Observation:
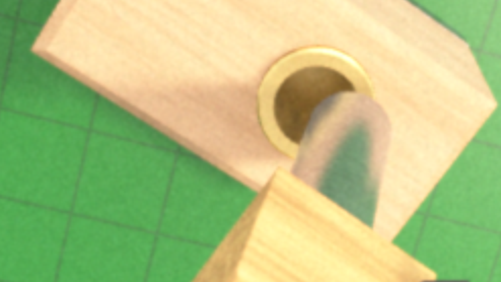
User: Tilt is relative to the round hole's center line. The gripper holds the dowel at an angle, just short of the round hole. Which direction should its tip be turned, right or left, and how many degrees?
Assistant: Left, 9.0 degrees
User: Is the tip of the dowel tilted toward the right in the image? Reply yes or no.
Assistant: yes
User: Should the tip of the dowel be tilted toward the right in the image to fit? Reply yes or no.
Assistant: no
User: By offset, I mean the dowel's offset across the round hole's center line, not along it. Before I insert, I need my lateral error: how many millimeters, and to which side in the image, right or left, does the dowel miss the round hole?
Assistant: 4.7 mm, right
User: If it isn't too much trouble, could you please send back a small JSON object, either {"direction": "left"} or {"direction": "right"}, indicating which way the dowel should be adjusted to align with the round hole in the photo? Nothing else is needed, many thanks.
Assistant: {"direction": "left"}
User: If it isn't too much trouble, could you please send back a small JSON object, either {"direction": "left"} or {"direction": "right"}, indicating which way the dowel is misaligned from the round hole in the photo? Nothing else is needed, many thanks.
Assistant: {"direction": "right"}
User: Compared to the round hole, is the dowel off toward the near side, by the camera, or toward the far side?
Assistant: Toward the far side, 3.2 mm.
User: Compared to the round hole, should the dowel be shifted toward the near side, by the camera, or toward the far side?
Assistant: Toward the near side, 3.2 mm.
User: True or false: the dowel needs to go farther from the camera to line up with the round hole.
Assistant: False
